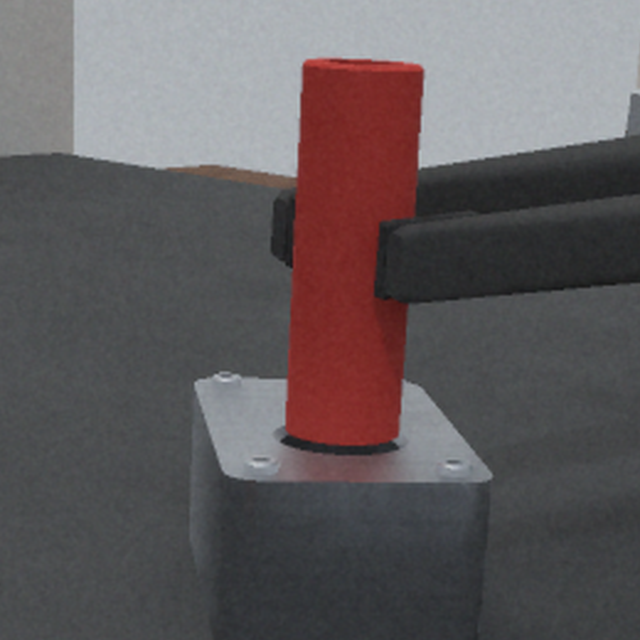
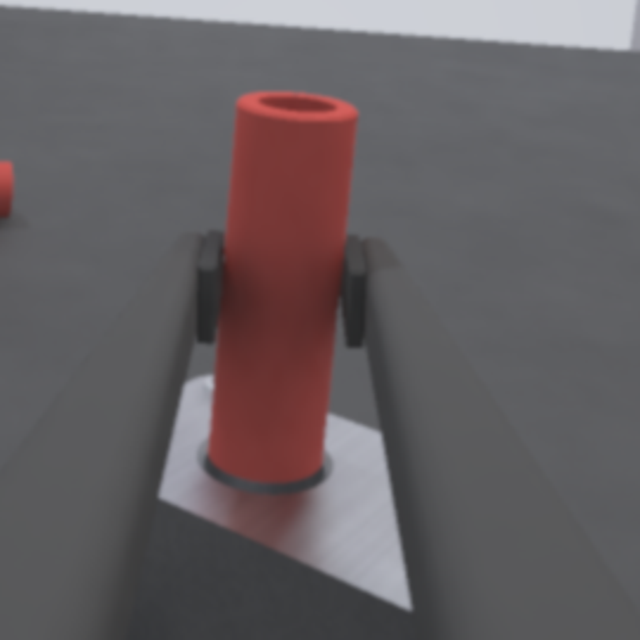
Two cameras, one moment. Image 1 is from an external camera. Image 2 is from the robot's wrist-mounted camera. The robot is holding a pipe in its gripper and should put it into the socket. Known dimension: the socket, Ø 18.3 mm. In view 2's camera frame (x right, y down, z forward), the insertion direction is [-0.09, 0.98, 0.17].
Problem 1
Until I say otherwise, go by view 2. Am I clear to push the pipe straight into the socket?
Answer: Yes. It's lined up and straight, so push it straight in.
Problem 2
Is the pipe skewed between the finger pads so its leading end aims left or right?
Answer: Left
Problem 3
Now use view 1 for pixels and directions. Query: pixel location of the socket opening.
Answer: [340, 437]
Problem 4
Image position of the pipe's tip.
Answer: [342, 430]
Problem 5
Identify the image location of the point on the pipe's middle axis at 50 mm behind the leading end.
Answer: [362, 88]
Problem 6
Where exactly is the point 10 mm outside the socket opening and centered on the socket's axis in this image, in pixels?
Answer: [344, 372]
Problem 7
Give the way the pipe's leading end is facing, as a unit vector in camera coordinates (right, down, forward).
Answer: [-0.04, 0.94, 0.35]
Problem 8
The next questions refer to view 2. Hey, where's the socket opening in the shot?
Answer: [265, 458]
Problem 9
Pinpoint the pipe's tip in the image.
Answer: [265, 452]
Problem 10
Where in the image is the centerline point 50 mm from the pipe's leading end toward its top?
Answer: [295, 127]
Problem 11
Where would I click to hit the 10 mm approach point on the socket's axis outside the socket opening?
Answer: [270, 396]
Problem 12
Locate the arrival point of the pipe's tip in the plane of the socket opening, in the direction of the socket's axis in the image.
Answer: [264, 459]
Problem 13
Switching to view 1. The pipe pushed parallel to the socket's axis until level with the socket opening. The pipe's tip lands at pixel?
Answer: [341, 437]
